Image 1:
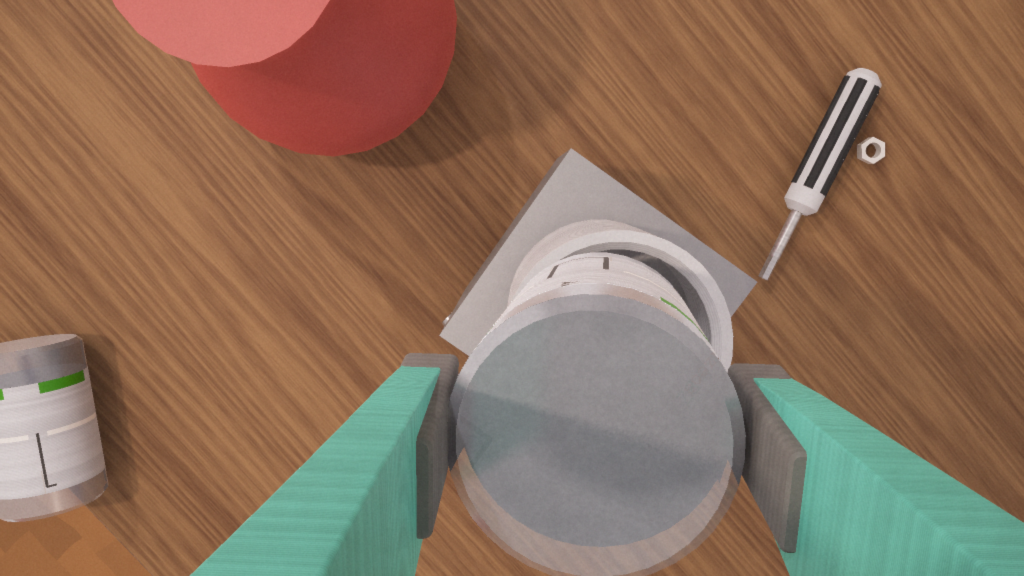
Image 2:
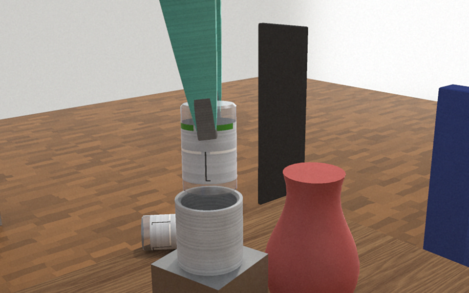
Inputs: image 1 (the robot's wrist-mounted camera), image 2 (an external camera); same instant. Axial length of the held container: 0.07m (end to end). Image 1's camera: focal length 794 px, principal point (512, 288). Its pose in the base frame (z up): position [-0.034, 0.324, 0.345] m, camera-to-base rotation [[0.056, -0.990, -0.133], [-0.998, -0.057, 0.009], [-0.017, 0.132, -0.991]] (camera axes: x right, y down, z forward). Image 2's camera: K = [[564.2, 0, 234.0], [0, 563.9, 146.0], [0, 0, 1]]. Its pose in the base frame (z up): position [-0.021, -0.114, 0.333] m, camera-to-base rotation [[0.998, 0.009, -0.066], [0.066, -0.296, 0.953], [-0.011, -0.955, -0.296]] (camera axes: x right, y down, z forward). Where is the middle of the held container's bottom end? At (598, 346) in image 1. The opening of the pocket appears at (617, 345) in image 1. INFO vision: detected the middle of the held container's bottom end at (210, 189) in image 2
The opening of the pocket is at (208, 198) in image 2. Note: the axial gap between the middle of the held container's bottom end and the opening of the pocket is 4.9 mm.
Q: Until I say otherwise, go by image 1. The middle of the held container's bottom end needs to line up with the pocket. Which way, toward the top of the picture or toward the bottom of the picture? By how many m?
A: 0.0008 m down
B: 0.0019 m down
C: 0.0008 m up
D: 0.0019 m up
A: A
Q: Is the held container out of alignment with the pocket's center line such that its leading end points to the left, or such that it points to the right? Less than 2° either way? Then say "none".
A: Right
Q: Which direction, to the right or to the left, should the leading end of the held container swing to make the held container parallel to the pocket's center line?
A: Left
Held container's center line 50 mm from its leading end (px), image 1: (594, 407)
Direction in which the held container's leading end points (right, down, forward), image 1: [0.12, -0.13, 0.98]
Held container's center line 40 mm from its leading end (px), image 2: (209, 140)
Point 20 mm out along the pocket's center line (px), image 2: (208, 174)
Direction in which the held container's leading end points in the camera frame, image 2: [0.01, 0.98, 0.19]
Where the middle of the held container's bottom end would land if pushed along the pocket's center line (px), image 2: (210, 195)
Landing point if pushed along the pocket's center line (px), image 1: (596, 341)
